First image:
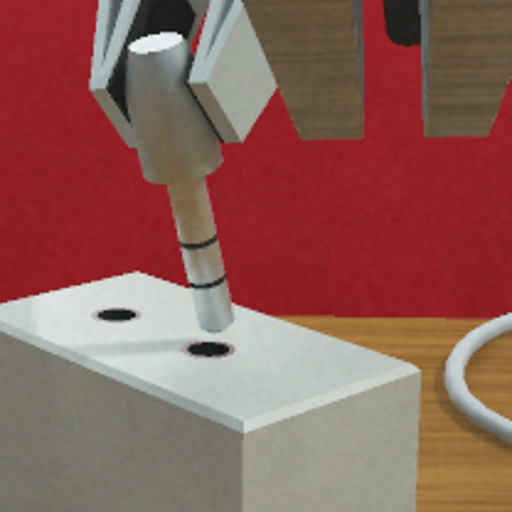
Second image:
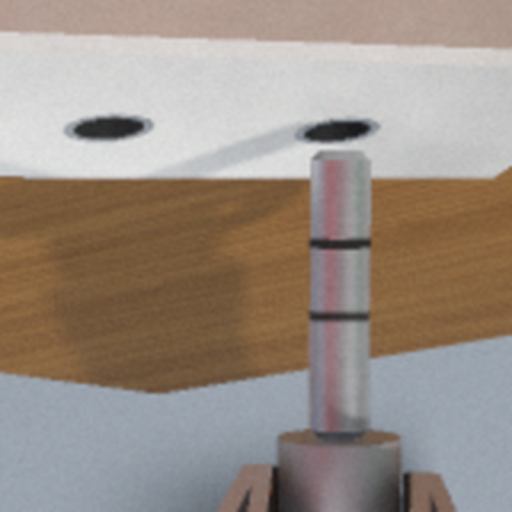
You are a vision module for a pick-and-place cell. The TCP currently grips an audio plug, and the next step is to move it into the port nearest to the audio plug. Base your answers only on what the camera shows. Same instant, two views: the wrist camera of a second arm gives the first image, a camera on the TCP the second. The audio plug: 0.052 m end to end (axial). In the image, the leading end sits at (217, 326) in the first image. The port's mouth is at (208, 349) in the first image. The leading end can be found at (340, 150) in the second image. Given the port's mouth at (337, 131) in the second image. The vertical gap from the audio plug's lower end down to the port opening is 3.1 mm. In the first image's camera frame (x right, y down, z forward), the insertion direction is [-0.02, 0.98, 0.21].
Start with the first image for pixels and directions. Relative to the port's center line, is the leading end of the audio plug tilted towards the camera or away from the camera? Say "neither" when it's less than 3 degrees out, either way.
away
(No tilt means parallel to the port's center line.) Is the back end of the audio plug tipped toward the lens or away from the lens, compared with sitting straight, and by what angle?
Toward the lens, 11°
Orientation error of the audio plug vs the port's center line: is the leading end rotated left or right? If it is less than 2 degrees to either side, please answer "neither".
right
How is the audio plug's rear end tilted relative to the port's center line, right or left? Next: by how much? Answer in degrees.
11 degrees left
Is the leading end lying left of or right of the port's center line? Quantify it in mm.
1.5 mm right
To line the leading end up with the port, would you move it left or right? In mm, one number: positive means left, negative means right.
1.5
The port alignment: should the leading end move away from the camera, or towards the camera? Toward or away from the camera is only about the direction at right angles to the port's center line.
towards
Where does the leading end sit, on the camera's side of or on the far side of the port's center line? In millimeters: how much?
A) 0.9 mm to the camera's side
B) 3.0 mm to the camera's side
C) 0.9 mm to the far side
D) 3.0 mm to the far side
D
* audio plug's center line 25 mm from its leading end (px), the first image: (188, 194)
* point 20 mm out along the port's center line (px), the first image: (209, 234)
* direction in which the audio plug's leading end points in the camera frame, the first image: [0.17, 0.91, 0.39]
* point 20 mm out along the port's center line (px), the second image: (355, 317)
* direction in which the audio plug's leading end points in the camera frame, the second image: [0.00, -0.99, -0.17]
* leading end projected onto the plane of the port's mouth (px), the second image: (337, 121)
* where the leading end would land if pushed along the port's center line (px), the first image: (217, 343)
